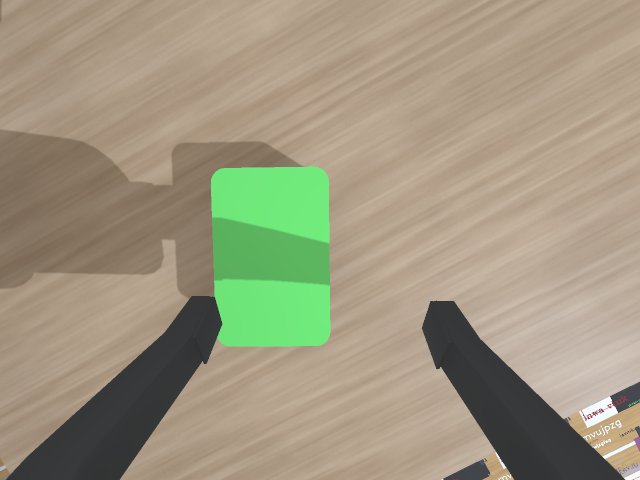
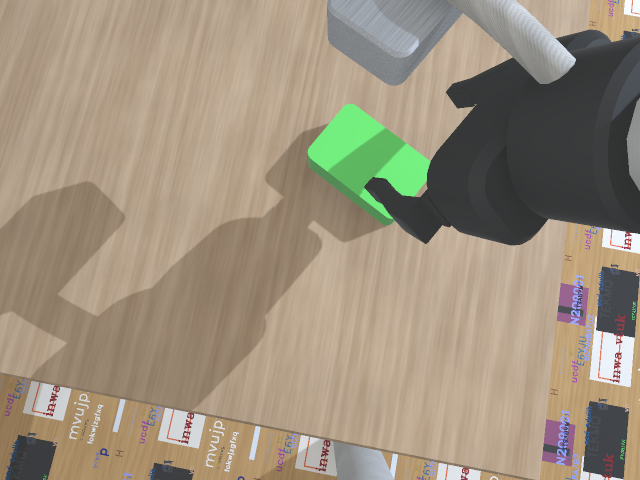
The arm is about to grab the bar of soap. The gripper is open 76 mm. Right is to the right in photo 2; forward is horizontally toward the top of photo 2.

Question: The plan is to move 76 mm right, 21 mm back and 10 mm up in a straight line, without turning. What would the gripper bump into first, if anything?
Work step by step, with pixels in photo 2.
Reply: Path of the gripper's tip: (415, 141) to (541, 168)
Height above the table: 42 mm to 52 mm
Nothing is in the way.
Answer: Nothing
